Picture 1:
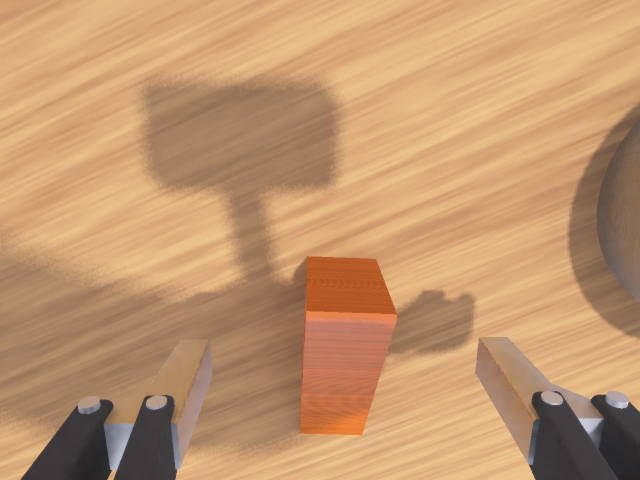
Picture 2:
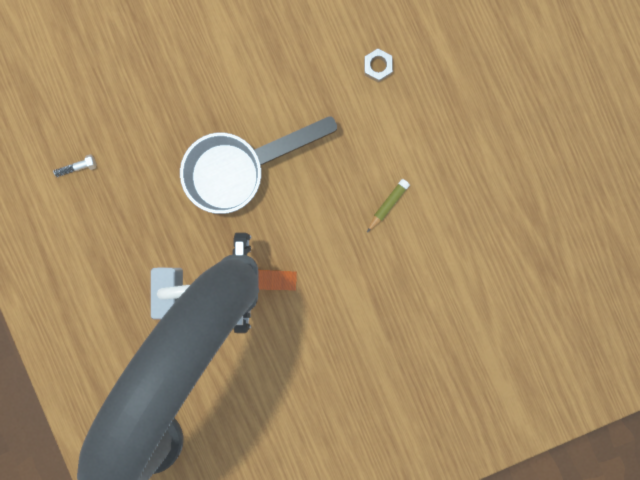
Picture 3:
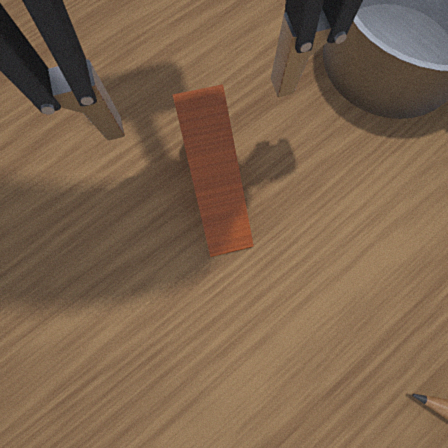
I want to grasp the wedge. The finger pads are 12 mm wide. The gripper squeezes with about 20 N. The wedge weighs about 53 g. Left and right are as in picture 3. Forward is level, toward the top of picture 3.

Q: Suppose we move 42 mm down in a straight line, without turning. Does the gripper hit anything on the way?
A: No
